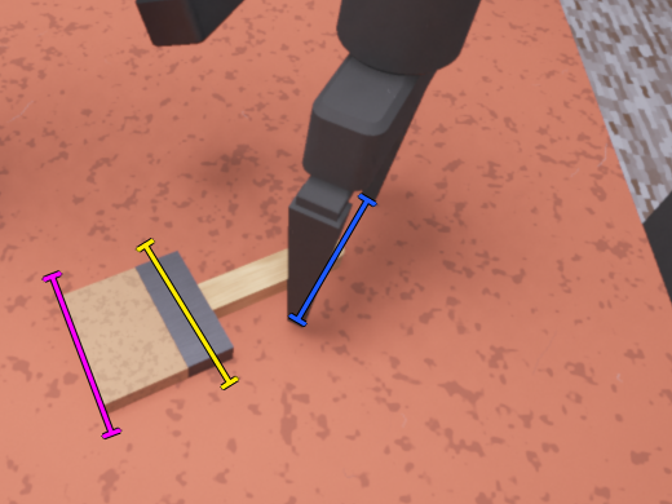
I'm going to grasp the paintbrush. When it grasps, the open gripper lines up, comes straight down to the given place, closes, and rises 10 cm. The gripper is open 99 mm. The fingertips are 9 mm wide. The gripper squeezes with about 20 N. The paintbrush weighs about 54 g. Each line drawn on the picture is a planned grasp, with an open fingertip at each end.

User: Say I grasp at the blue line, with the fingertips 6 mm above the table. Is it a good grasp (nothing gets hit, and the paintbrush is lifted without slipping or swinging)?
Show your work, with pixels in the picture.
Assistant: Open fingertips: (297, 319) and (367, 200)
Way in: clear.
The fingers overlap it by 6 mm from their tips.
They only catch its edge, so the first finger pushes it aside.
Answer: No
